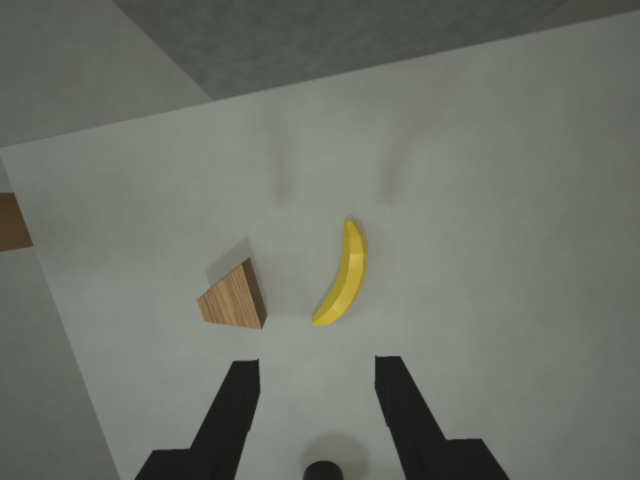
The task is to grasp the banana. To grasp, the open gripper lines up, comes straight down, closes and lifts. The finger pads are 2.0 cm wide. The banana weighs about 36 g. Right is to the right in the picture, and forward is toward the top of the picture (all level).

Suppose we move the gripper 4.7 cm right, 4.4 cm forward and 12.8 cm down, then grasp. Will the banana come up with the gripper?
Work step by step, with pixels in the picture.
Open fingertips: (331, 251) and (395, 249)
Their height above the table: 0.5 cm
Way in: clear.
The fingers overlap it by 1.7 cm from their tips.
Width at the pads: 2.7 cm
Once gripped, the pads press on it about 5° from head-on.
Weight: about 36 g
Center of mass: (345, 279), 2.9 cm horizontally from the middle of where it's gripped
The pads can hold that.
Answer: Yes.

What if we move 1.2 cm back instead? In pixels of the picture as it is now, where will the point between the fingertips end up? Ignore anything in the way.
(317, 392)

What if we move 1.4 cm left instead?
(291, 373)
